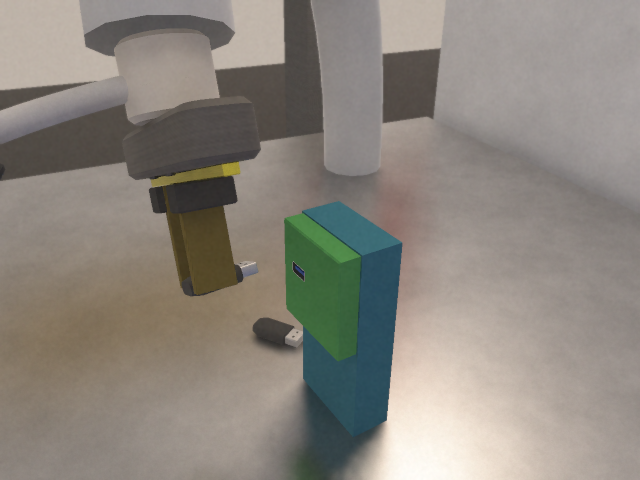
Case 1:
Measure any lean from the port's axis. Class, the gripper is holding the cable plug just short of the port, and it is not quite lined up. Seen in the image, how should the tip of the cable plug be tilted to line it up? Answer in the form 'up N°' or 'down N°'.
down 2°
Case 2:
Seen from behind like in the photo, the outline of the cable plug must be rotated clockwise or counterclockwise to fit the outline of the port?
clockwise
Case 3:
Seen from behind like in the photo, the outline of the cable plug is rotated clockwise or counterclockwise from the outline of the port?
counterclockwise
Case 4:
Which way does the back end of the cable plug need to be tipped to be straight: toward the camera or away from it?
The back end needs to be tipped away from the camera.
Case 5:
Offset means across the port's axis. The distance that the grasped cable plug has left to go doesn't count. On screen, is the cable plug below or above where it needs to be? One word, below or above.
above
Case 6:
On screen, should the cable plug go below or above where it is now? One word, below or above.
below
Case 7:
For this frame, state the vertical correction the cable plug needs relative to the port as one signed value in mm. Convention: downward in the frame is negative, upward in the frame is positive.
-11.0 mm
